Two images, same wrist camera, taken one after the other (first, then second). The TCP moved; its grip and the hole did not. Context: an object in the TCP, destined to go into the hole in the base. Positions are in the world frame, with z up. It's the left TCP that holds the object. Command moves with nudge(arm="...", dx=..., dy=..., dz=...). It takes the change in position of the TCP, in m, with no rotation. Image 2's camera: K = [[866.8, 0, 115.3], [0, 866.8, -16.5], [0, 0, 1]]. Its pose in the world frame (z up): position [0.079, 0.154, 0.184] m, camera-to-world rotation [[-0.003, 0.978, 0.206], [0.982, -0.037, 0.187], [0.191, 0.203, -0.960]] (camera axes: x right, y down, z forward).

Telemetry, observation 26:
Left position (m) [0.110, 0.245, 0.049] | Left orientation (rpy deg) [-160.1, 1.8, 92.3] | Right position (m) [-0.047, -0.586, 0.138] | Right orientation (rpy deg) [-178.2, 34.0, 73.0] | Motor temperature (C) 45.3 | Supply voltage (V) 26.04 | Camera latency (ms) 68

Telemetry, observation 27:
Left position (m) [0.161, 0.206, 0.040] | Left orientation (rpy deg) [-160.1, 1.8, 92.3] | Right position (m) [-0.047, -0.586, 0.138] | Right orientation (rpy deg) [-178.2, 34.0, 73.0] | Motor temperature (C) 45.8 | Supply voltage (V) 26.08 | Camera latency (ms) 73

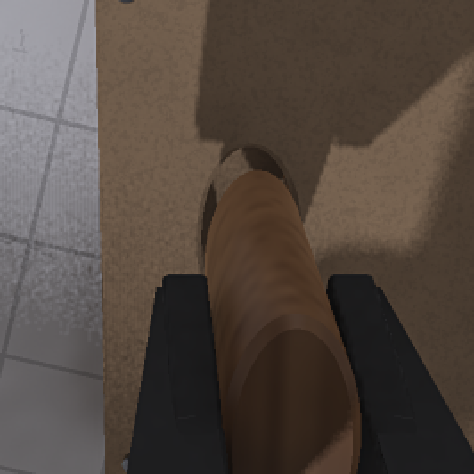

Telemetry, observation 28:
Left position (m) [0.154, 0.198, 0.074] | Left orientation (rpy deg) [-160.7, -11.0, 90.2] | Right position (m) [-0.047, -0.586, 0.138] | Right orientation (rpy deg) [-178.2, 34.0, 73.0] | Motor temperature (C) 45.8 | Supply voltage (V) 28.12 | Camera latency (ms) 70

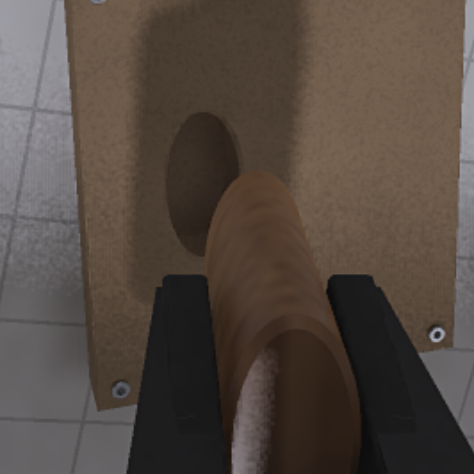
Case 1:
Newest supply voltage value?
28.12 V
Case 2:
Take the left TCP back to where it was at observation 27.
nudge(arm="left", dx=0.007, dy=0.008, dz=-0.034)
